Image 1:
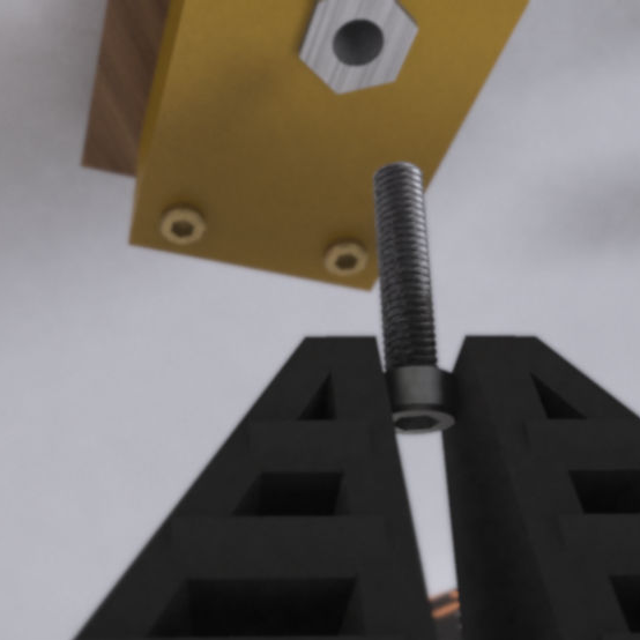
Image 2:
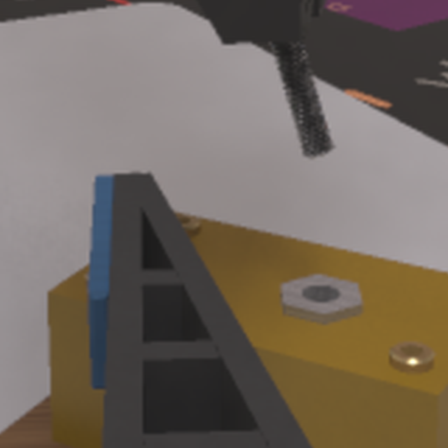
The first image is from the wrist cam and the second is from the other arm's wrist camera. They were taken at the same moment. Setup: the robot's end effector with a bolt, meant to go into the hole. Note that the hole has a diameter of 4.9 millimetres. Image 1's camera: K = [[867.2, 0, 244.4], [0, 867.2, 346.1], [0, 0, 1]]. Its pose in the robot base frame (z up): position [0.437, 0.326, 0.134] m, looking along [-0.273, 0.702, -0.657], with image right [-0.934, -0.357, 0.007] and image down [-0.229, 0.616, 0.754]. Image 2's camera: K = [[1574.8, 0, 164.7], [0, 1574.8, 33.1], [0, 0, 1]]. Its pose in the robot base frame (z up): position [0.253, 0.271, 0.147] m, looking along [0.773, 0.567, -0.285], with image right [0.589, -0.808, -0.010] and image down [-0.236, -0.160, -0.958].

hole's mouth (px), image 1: (358, 43)
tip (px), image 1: (397, 175)
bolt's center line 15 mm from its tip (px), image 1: (409, 346)
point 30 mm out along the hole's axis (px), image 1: (396, 261)
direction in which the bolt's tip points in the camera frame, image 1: [0.01, -0.92, 0.40]
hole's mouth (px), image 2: (321, 293)
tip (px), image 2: (319, 152)
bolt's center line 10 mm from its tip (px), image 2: (296, 76)
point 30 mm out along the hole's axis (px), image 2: (325, 68)
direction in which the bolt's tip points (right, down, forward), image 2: [0.30, 0.94, 0.18]
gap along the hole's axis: 20 mm
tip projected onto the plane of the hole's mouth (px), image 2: (316, 297)
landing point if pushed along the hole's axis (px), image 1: (372, 46)

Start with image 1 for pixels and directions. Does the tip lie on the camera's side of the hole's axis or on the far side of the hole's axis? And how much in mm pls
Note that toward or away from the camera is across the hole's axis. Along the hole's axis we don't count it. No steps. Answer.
far side, 1 mm

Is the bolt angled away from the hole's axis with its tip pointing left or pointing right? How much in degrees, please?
right, 6°

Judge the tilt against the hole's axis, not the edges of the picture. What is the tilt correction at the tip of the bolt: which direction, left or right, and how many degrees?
Left, 6°

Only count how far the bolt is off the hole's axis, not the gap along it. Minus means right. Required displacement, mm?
1 mm

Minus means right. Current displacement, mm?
-1 mm

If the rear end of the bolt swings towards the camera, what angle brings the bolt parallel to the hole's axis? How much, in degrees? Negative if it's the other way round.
17

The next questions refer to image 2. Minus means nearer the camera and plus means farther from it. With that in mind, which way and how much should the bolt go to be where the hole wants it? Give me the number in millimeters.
+1 mm

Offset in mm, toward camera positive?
1 mm
